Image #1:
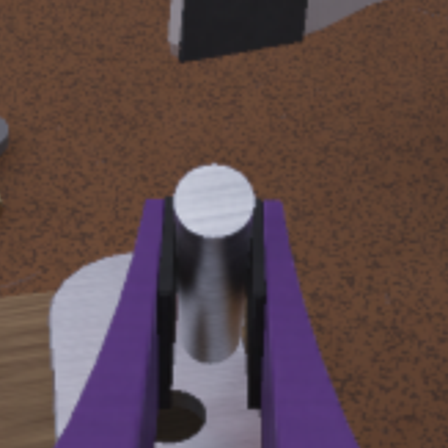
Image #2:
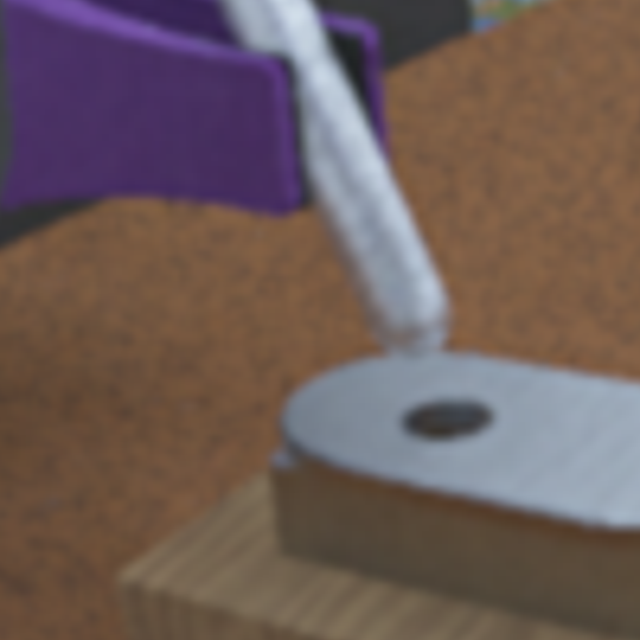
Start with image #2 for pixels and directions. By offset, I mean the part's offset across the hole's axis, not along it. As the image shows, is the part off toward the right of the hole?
No
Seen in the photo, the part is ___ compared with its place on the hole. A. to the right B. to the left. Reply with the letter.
B
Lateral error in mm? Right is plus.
-1.6 mm
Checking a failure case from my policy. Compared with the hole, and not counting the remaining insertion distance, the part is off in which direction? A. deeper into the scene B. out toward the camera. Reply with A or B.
B
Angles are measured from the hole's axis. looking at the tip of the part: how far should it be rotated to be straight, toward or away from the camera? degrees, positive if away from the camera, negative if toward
+20.7°
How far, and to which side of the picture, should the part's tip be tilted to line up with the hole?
20.3° to the left
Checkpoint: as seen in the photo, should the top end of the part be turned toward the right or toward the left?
right
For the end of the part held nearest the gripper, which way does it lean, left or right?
left
